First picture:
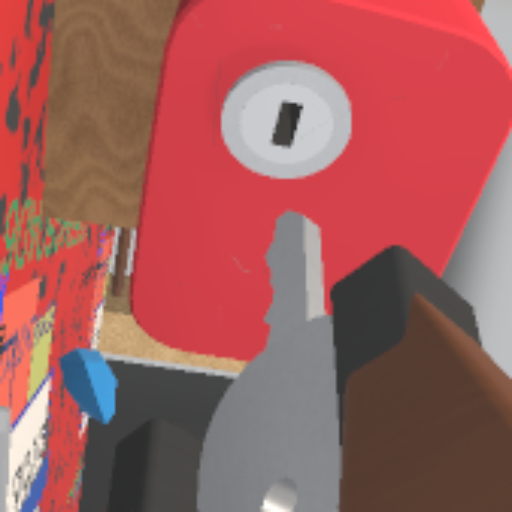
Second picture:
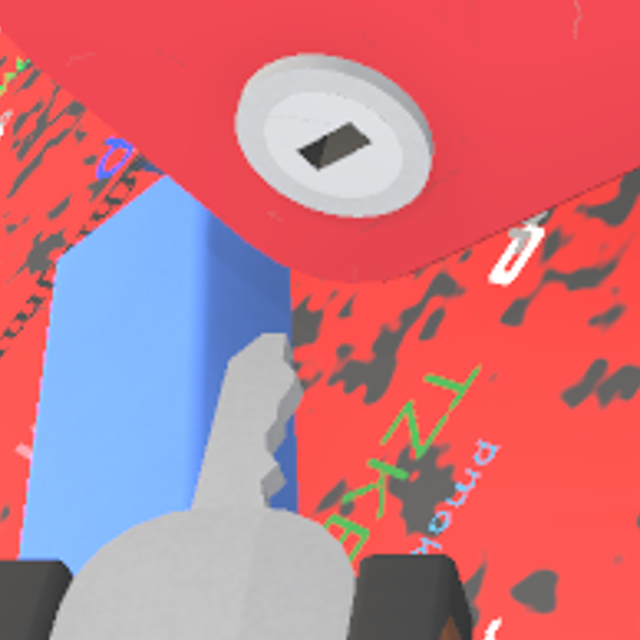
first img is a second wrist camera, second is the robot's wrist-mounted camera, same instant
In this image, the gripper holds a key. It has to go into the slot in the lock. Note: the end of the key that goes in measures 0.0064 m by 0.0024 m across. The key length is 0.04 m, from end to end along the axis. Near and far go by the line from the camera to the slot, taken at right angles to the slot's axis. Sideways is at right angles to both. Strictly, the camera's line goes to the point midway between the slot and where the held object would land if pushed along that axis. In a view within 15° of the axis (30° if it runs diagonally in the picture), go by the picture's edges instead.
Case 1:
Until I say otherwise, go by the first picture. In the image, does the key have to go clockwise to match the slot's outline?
No.

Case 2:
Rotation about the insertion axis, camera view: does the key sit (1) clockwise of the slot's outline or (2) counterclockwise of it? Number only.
1
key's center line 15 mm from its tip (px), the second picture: [245, 483]
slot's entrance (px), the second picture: [334, 146]
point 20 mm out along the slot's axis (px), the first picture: [288, 207]
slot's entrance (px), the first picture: [286, 124]
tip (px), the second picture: [278, 343]
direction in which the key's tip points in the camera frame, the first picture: [0.00, -0.82, 0.57]
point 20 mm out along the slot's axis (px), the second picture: [292, 307]
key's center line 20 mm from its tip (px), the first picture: [292, 358]
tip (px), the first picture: [289, 220]
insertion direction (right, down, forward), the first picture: [0.00, -0.79, 0.61]
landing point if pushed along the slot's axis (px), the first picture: [287, 120]
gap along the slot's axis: 23.7 mm

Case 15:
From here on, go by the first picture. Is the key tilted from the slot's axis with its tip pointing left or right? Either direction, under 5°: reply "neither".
neither
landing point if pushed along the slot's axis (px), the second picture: [328, 149]

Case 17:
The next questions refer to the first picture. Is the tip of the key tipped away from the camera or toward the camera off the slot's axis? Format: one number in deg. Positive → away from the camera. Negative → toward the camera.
-3

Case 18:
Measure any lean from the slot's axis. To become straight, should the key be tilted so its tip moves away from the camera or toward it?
It should be tilted so its tip moves away from the camera.

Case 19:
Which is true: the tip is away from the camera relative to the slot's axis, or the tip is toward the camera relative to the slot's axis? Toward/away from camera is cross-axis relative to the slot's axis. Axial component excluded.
toward

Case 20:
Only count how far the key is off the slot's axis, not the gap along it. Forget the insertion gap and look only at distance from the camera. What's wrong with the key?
Too close to the camera.
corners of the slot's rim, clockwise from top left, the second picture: [296, 150], [350, 121], [372, 142], [318, 171]
